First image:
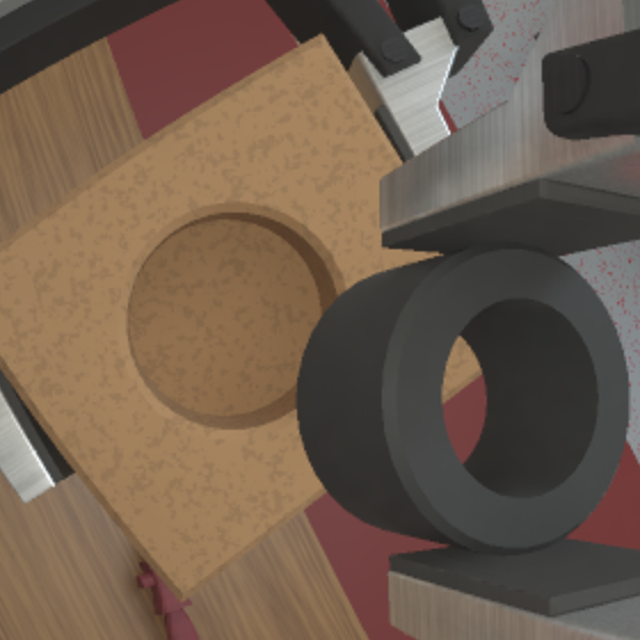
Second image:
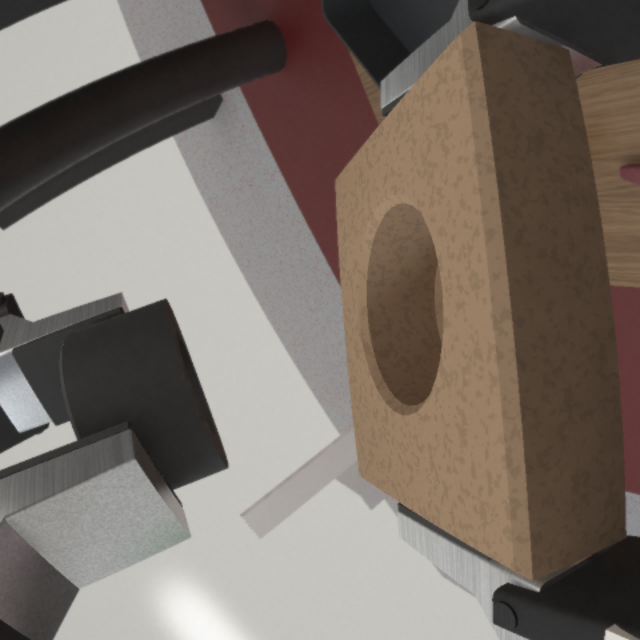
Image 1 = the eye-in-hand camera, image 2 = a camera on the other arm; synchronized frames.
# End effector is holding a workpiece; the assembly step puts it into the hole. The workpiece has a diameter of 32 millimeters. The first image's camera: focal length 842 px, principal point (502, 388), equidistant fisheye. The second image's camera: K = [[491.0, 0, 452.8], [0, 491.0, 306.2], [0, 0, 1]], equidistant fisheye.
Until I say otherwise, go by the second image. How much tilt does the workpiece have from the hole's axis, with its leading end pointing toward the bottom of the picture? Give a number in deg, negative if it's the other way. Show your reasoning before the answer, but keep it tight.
Leading end at (195, 383)
20 mm back along its center line: (98, 420)
If it were straight, that would be at (90, 390)
The difference has a component of 30.8 px toward the bottom of the picture
At about 5.69 px/mm, that's 30.8 / 5.69 = 5.4 mm
Its back end leans asin(5.4 / 20) = 16° that way, so its leading end points toward the top of the picture
So: -16
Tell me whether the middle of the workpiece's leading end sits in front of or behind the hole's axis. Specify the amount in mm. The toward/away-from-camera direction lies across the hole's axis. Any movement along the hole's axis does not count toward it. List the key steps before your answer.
Leading end at (195, 383), hole at (391, 305)
Gap along the axis ≈ 32.5 mm
Pushed straight in, it lands at (364, 369)
Its miss has a component of 32.3 px away from the viewer
Scale that way ≈ 1.89 px/mm
Offset = 32.3 / 1.89 = 17.1 mm
So: behind, 17.1 mm
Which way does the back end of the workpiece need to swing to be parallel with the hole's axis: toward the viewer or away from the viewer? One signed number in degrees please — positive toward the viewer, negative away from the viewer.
1
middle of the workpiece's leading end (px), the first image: (418, 400)
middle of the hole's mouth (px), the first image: (235, 321)
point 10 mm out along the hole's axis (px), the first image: (242, 324)
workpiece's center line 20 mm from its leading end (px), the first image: (524, 398)
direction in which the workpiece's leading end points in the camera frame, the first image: [-0.61, 0.02, 0.79]
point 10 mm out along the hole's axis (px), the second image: (332, 308)
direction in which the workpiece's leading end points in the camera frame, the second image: [0.83, -0.32, 0.46]
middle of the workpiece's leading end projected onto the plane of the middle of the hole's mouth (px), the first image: (353, 373)
